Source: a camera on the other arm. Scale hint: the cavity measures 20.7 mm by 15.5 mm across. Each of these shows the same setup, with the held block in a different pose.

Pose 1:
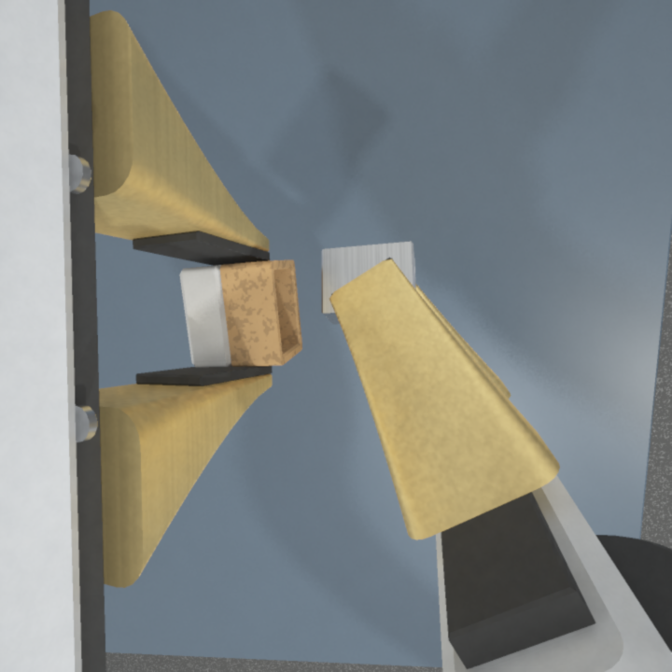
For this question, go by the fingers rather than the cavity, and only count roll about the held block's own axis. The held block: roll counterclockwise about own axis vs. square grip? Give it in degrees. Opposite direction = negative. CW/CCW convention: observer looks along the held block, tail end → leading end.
-20
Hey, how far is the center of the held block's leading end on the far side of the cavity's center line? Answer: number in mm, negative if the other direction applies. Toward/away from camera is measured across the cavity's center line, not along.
10.6
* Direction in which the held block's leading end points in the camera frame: [-0.98, 0.05, 0.20]

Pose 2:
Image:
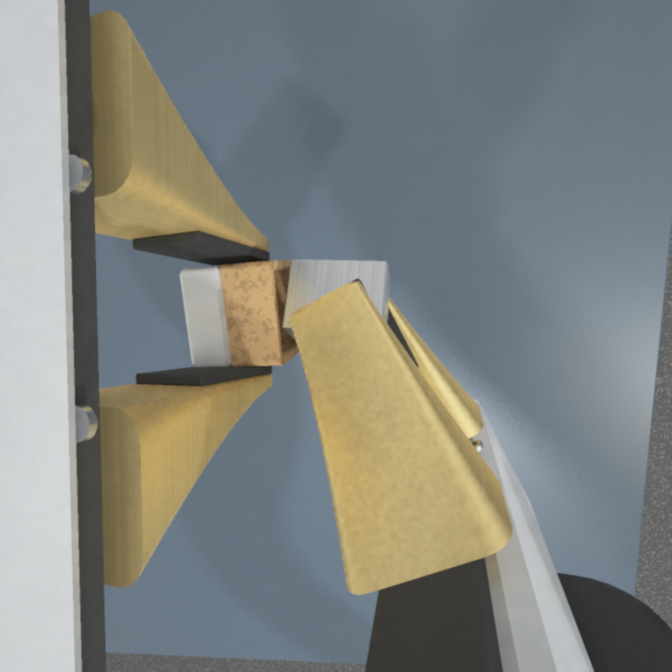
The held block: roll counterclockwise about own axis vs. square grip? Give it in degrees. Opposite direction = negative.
-26
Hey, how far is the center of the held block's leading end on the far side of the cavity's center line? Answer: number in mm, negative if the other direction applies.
0.2
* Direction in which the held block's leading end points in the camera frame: [-0.98, -0.05, 0.18]

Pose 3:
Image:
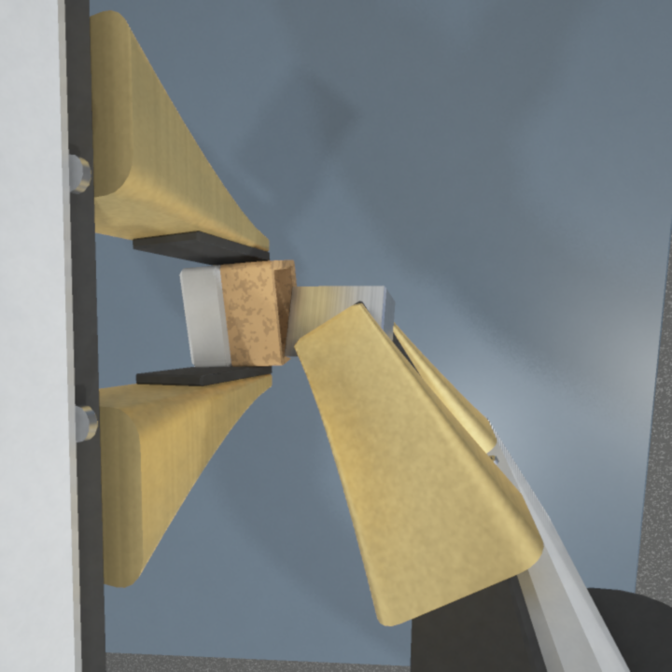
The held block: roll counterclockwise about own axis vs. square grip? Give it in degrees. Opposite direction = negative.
-19
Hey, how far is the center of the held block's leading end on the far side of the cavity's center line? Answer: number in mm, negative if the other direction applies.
1.6
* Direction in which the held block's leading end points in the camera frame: [-0.95, -0.03, 0.32]

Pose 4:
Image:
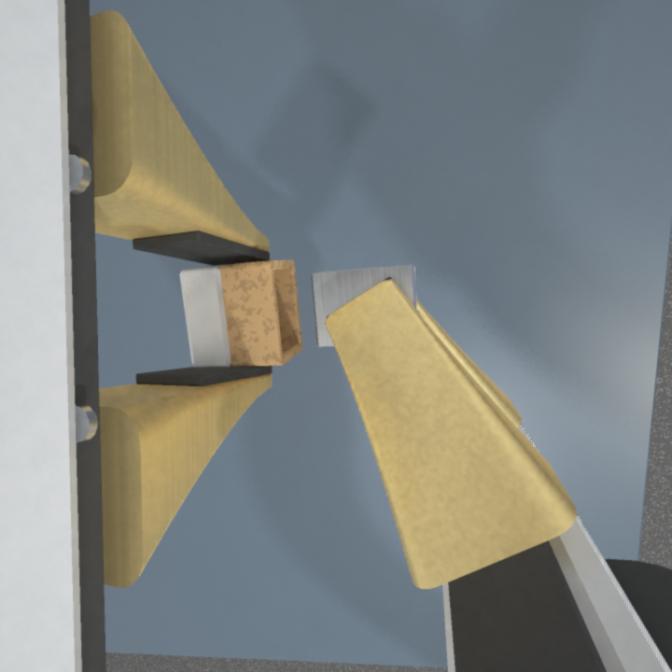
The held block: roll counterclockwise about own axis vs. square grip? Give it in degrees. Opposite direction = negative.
0
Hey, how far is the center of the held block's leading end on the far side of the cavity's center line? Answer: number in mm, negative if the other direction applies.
0.0
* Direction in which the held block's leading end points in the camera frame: [-0.98, 0.05, 0.20]

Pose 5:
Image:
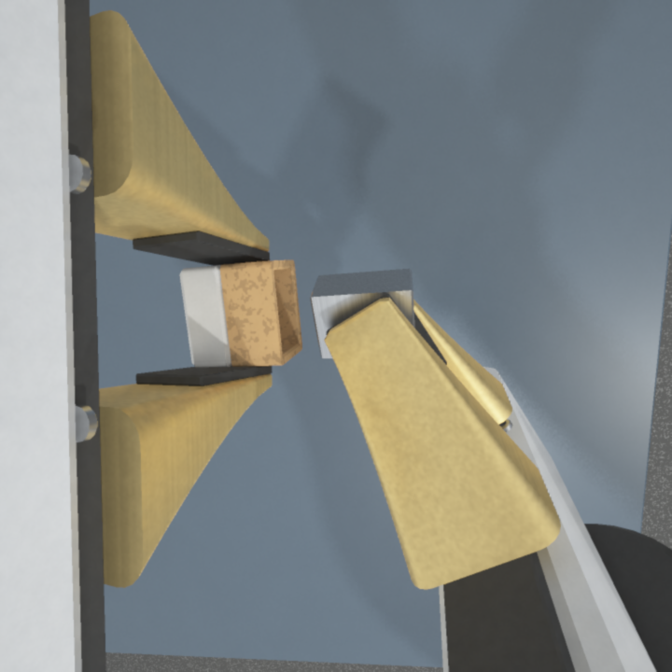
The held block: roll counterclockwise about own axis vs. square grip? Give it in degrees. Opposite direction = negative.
14
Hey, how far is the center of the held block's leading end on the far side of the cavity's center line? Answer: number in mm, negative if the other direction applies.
2.0
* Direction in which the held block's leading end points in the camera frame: [-0.98, 0.05, 0.17]
